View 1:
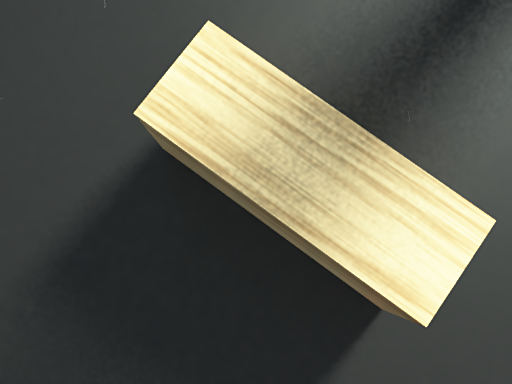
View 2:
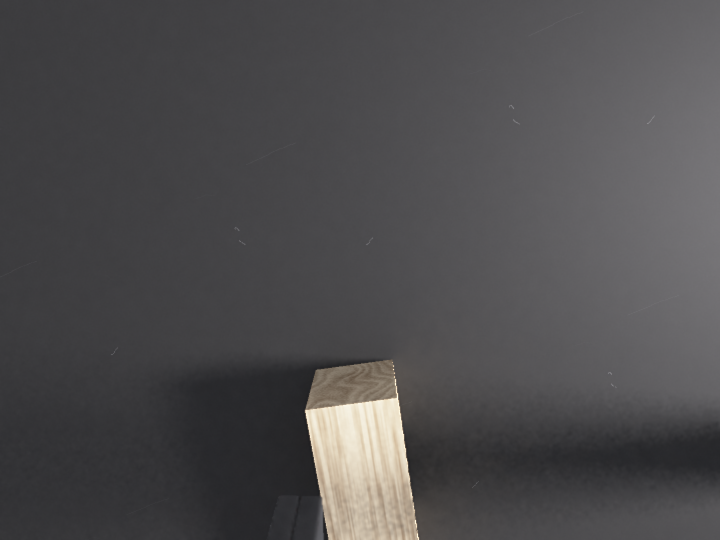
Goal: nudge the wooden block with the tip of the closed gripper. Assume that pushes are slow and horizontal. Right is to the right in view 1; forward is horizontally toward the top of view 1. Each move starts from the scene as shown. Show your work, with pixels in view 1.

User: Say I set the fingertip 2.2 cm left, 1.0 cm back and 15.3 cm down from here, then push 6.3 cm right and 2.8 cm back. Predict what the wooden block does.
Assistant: Center of mass: (303, 178)
Path: (65, 71) to (214, 136)
Looking along the push, its line passes 0.1 cm left of the center of mass.
That leaves almost no lever to turn it.
Answer: It slides along with almost no turn.

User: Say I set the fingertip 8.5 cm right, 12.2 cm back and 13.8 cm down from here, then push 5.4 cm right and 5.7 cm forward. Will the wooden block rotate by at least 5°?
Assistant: Center of mass: (303, 178)
Path: (335, 358) to (479, 196)
Looking along the push, its line passes 5.2 cm right of the center of mass.
Pushing on the right turns it counterclockwise.
Answer: Yes.

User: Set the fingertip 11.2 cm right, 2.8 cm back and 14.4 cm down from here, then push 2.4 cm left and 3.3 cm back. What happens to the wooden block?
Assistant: Center of mass: (303, 178)
Path: (394, 105) to (335, 187)
Looking along the push, its line passes 1.2 cm left of the center of mass.
Pushing on the left turns it clockwise.
Answer: It slides, and turns clockwise by about 15° (seen from above).

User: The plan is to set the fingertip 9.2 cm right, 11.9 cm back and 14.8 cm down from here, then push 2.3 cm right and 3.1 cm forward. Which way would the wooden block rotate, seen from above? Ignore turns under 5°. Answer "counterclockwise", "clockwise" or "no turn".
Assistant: Center of mass: (303, 178)
Path: (349, 345) to (407, 260)
Looking along the push, its line passes 5.0 cm right of the center of mass.
Pushing on the right turns it counterclockwise.
Answer: counterclockwise

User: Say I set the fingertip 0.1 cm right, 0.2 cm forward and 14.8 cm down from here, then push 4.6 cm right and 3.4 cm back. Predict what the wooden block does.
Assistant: Center of mass: (303, 178)
Path: (117, 37) to (228, 117)
The line of the push goes through the center of mass.
That leaves almost no lever to turn it.
Answer: It slides along with almost no turn.
